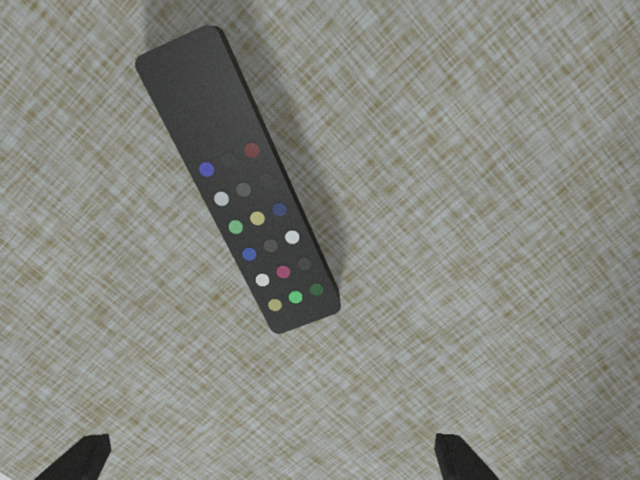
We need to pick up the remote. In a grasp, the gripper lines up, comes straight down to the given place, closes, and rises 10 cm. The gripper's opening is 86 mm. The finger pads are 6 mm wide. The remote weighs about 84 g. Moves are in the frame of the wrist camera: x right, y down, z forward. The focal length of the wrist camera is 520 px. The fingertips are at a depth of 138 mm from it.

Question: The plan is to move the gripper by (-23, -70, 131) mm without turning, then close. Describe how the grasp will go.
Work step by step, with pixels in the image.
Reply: Open fingertips: (167, 207) and (334, 208)
Their height above the table: 6 mm
Way in: clear.
The fingers overlap it by 11 mm from their tips.
Width at the pads: 46 mm
Once gripped, the pads press on it about 20° from head-on.
Weight: about 84 g
Center of mass: (249, 192), 11 mm horizontally from the middle of where it's gripped
The pads can hold that.
Answer: It's held firmly, and lifts cleanly.
